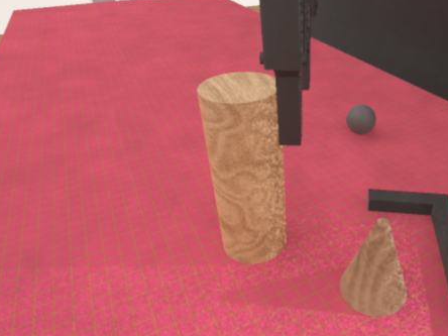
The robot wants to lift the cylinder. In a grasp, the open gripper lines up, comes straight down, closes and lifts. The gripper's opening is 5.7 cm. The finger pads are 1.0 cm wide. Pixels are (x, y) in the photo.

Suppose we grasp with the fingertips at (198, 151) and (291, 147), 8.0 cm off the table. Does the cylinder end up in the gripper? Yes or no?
Yes
